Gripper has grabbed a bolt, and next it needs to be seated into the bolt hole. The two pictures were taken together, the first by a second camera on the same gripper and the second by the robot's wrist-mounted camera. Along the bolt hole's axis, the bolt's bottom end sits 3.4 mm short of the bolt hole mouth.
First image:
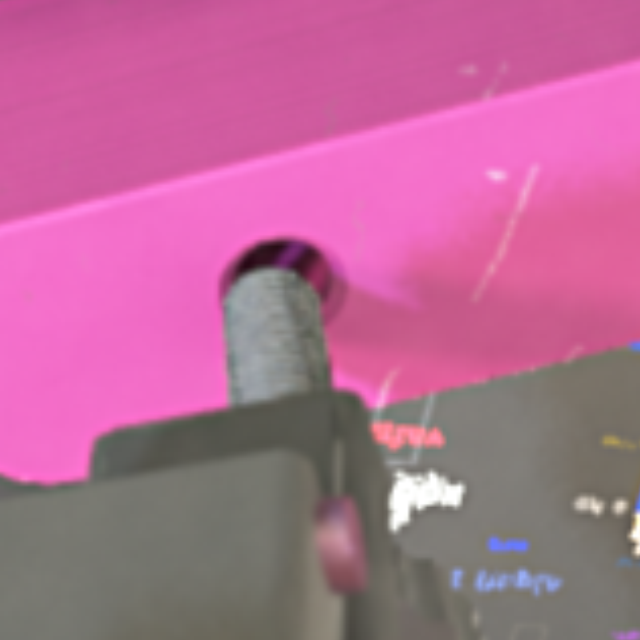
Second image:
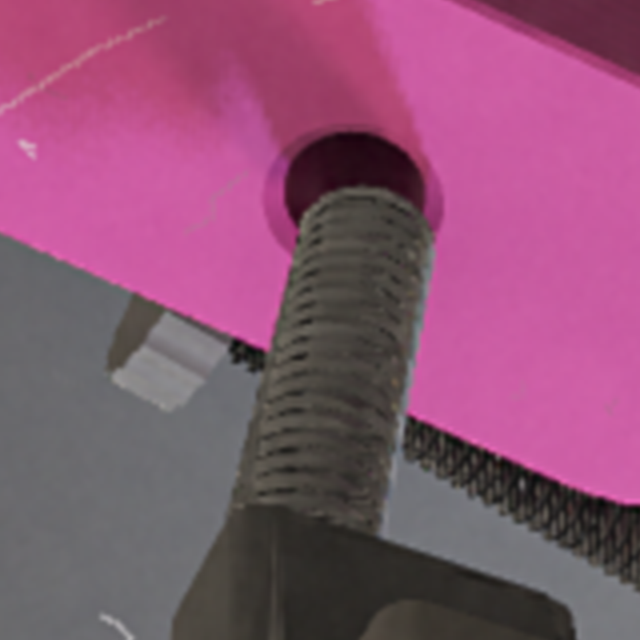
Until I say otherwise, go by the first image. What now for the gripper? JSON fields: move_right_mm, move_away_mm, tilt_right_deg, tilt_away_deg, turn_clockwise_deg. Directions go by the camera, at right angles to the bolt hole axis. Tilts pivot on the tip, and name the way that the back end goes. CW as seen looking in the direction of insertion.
{"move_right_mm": 1.6, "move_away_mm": 0.0, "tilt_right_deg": 1, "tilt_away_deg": 8, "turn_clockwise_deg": 0}
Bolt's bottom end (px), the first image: (270, 311)
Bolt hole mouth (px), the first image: (283, 289)
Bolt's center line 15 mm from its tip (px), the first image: (280, 388)
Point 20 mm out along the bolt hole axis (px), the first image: (305, 416)
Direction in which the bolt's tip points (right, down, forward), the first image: [-0.03, -0.40, 0.92]
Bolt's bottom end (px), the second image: (368, 238)
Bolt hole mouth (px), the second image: (352, 203)
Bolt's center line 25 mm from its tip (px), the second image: (314, 481)
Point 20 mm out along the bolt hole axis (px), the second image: (329, 356)
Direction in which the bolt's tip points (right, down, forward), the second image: [0.22, -0.62, 0.76]
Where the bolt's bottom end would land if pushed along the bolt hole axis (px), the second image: (371, 214)
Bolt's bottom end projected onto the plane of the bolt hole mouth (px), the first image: (267, 291)
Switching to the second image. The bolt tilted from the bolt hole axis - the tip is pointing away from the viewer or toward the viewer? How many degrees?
Toward, 8°
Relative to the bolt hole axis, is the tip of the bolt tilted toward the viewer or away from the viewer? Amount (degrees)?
Toward, 8°
